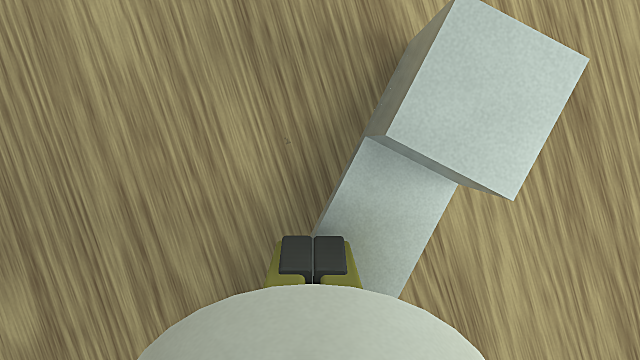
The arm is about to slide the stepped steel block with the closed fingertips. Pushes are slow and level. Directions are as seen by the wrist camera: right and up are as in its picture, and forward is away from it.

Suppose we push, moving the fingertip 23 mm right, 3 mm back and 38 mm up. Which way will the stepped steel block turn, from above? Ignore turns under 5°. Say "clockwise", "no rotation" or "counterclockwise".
clockwise
